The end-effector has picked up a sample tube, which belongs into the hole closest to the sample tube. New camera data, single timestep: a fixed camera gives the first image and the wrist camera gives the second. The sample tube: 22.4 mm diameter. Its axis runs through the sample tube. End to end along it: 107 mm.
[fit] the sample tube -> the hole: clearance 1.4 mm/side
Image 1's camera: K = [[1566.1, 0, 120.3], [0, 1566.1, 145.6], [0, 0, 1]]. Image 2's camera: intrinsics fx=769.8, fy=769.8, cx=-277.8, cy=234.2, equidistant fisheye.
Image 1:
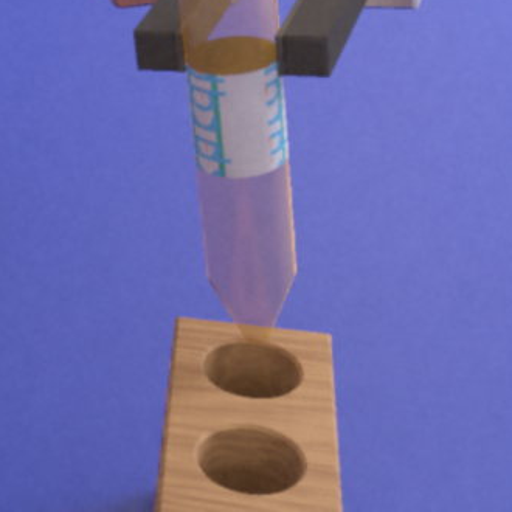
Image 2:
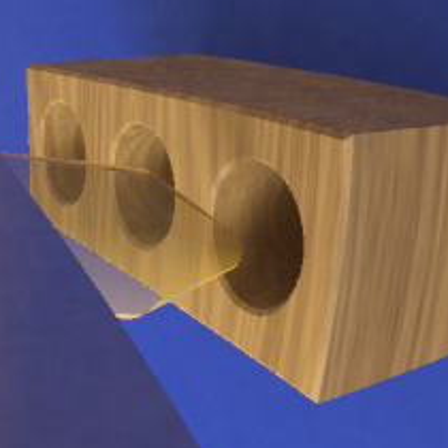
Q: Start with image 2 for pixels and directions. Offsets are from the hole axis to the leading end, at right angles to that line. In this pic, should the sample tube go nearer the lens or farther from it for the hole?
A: Farther
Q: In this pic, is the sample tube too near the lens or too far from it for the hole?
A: Too near
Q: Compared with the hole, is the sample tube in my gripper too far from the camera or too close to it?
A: It's too close to the camera.
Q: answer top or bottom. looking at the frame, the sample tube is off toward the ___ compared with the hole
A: bottom
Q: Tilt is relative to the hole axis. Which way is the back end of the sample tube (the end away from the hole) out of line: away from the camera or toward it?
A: Toward it
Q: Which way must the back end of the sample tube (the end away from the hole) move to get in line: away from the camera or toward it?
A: Away from the camera
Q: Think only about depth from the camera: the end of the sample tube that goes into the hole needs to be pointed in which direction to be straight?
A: Toward the camera
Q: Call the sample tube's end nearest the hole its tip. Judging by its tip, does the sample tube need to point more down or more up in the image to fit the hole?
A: up
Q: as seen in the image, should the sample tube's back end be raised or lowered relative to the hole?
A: it should be lowered.
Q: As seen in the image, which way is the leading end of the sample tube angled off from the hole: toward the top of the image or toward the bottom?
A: bottom
